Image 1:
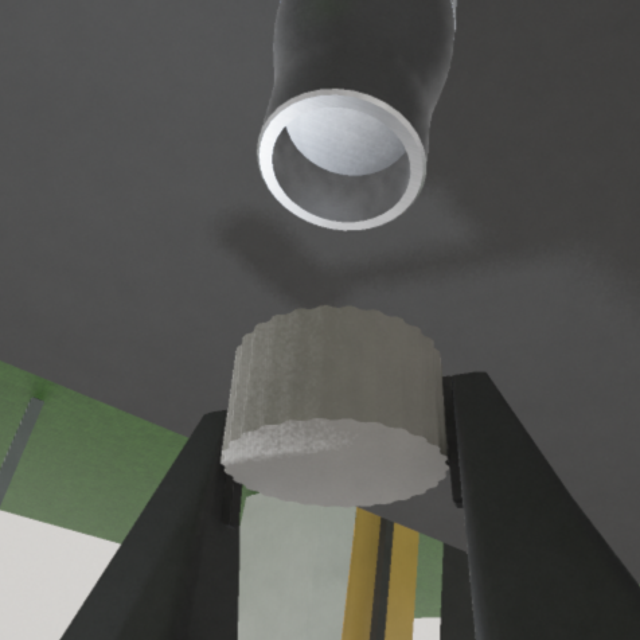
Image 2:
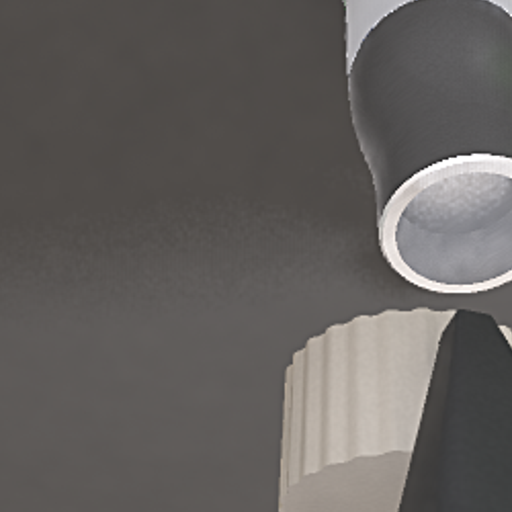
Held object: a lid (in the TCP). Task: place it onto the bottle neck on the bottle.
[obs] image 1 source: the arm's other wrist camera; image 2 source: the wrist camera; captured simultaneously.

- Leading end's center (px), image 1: (338, 369)
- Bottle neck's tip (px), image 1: (340, 170)
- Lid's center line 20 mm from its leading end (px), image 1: (335, 454)
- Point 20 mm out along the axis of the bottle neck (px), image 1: (328, 235)
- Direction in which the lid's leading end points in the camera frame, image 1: [0.03, -0.86, 0.51]
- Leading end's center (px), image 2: (412, 384)
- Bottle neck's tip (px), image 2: (469, 233)
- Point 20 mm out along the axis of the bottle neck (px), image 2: (481, 302)
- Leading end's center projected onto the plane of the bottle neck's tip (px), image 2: (395, 218)
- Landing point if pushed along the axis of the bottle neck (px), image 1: (360, 224)
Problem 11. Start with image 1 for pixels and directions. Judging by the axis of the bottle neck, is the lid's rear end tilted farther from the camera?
No
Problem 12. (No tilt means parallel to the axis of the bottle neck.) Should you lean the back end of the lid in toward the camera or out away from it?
away
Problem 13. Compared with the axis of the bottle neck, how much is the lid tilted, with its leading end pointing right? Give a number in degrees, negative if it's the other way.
-5
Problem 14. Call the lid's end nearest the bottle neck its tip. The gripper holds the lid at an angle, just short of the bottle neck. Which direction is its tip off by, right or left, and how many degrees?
Left, 5 degrees
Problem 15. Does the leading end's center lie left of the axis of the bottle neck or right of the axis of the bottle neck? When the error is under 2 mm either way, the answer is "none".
Right
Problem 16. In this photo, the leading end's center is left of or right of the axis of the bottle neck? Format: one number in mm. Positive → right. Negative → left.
+6.7
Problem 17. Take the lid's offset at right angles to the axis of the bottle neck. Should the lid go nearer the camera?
Yes
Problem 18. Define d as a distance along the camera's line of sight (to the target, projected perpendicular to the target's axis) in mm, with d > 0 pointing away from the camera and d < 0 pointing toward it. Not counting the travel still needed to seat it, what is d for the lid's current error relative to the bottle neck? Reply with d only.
15.3
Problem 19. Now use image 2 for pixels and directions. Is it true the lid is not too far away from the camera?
Yes
